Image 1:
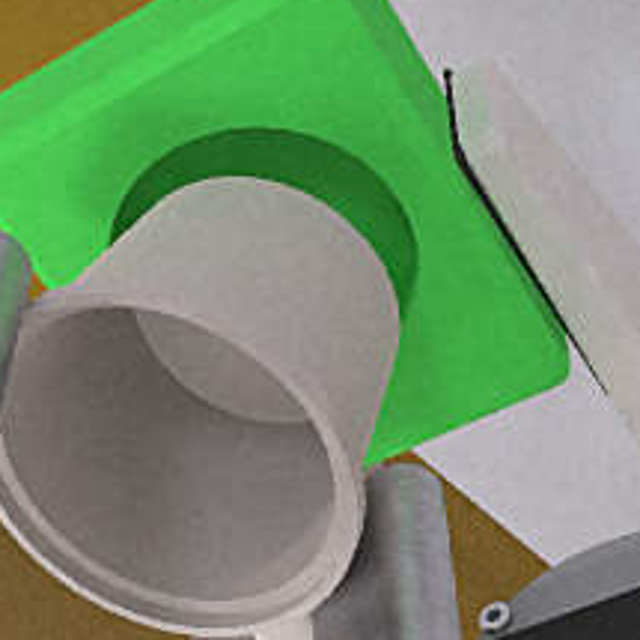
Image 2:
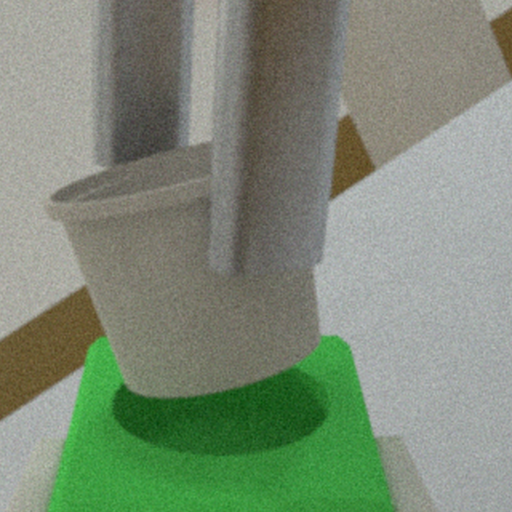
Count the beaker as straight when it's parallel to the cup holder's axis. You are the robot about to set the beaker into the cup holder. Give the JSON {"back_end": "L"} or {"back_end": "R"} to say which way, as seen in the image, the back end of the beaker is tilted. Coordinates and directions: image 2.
{"back_end": "L"}
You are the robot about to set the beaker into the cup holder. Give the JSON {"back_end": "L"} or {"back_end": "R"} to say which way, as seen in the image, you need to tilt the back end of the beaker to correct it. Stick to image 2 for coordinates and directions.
{"back_end": "R"}
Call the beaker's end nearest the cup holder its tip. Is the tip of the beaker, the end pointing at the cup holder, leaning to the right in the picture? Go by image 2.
Yes
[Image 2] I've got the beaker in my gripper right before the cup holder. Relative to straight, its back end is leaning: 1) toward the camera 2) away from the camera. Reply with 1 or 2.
2
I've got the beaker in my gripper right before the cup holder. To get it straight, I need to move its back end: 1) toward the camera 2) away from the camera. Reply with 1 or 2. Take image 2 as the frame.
1
